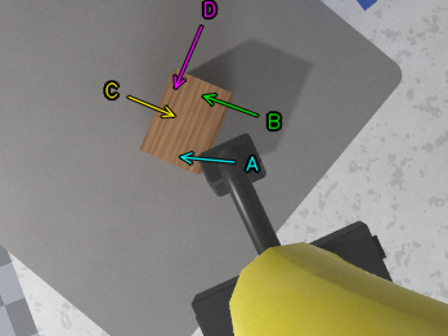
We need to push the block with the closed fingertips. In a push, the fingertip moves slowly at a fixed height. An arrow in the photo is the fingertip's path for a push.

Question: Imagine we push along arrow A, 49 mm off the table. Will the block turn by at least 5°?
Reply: Yes.

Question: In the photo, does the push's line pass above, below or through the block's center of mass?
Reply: Below it

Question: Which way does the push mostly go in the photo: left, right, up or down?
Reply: left

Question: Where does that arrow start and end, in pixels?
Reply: From (234, 162) to (181, 157)
